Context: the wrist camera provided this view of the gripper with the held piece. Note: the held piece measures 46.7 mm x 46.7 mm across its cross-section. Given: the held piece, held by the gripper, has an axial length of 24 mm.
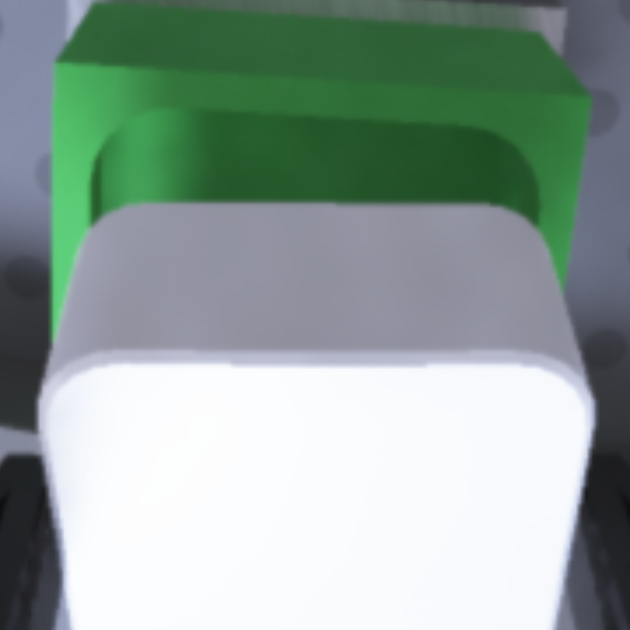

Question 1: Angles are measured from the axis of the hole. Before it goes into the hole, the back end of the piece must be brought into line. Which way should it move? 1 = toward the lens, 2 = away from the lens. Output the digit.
1
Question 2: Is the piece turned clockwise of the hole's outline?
No.
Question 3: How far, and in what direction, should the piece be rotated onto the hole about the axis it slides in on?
3.7 degrees clockwise
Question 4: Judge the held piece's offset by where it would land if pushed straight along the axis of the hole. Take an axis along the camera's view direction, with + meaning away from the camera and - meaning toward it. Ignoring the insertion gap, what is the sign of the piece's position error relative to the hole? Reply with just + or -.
+
